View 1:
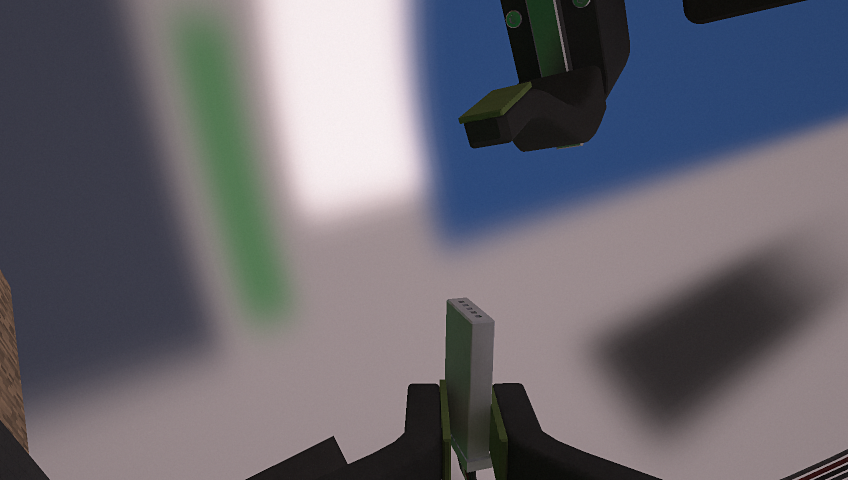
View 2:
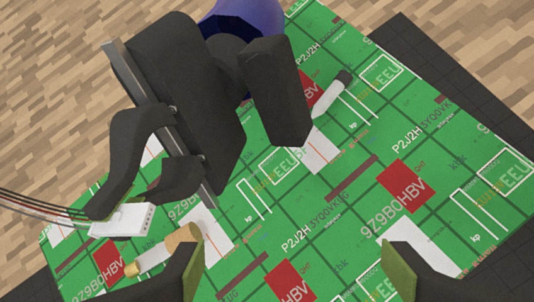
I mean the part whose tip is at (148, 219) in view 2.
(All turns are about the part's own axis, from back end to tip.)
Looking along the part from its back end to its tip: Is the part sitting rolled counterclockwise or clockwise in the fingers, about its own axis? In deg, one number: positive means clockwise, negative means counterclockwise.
+17
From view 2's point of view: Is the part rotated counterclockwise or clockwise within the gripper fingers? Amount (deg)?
counterclockwise, 17 degrees
